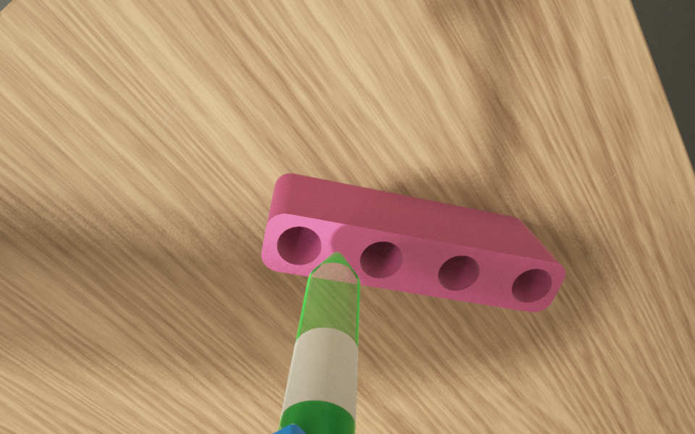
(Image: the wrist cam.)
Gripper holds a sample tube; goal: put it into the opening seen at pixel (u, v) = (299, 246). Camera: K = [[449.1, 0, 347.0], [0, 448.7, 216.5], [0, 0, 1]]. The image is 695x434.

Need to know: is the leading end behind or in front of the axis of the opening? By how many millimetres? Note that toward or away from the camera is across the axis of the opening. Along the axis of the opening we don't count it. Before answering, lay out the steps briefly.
Leading end at (336, 256), opening at (299, 246)
Gap along the axis ≈ 23.1 mm
Pushed straight in, it lands at (334, 232)
Its miss has a component of 12.9 px toward the viewer
Scale that way ≈ 1.73 px/mm
Offset = 12.9 / 1.73 = 7.5 mm
Answer: In front, 7.5 mm
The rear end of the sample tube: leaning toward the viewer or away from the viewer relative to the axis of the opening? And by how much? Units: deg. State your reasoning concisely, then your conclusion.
If it were straight, the sample tube would be seen about 32° from end-on
It's seen about 35° from end-on
Its rear end leans 35 - 32 = 3° away from the viewer, so its leading end points toward the viewer
Answer: Away, 3°
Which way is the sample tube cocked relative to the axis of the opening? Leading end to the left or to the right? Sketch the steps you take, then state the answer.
Leading end at (336, 256)
50 mm back along its center line: (327, 336)
If it were straight, that would be at (343, 330)
The difference has a component of 15.1 px to the left
At about 2.79 px/mm, that's 15.1 / 2.79 = 5.4 mm
Its rear end leans asin(5.4 / 50) = 6° that way, so its leading end points to the right
Answer: Right
